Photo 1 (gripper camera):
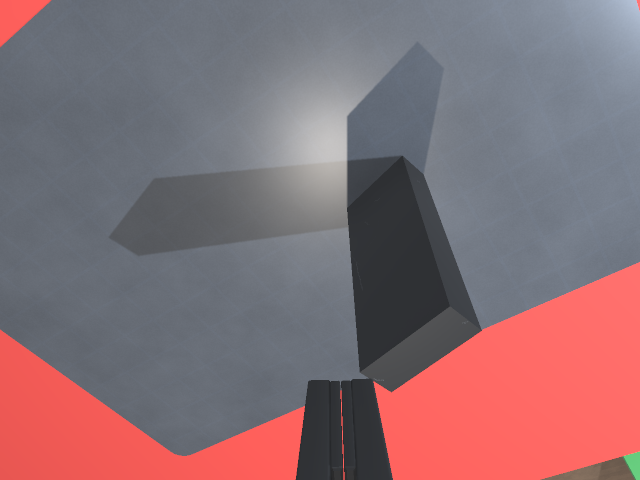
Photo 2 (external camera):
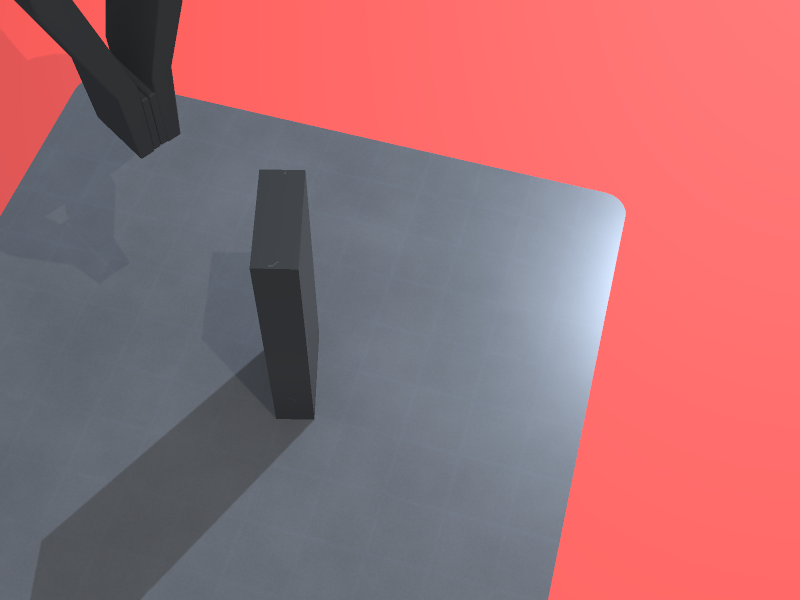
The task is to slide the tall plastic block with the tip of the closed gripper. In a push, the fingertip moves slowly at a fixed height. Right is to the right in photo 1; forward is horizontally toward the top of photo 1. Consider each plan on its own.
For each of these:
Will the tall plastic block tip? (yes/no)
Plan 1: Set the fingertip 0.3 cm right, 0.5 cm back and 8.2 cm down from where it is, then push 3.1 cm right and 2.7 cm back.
yes
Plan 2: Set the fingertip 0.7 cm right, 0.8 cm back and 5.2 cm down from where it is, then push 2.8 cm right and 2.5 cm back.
yes
